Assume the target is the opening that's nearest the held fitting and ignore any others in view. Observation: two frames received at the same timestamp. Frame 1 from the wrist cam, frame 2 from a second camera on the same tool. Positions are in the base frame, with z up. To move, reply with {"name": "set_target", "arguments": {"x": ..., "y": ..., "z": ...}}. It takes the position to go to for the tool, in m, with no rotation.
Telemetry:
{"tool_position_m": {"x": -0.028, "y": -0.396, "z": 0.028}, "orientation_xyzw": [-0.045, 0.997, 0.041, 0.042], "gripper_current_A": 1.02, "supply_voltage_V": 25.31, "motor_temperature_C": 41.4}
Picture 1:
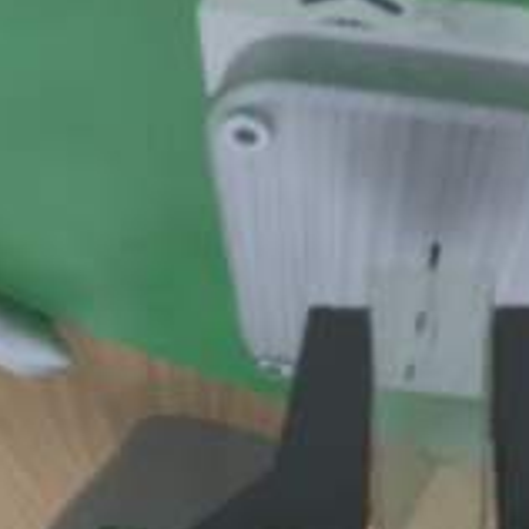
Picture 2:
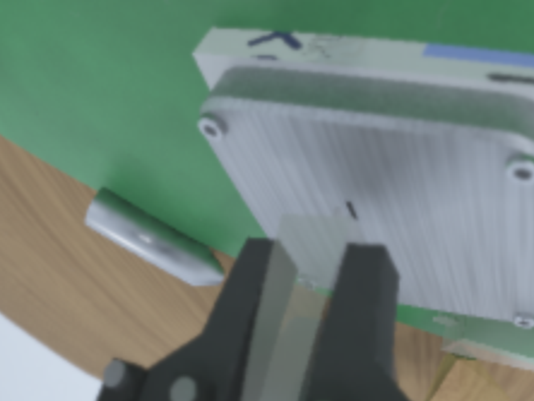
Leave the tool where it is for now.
{"name": "set_target", "arguments": {"x": -0.028, "y": -0.396, "z": 0.028}}

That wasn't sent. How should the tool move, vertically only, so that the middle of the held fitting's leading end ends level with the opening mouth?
{"name": "set_target", "arguments": {"x": -0.028, "y": -0.396, "z": 0.026}}
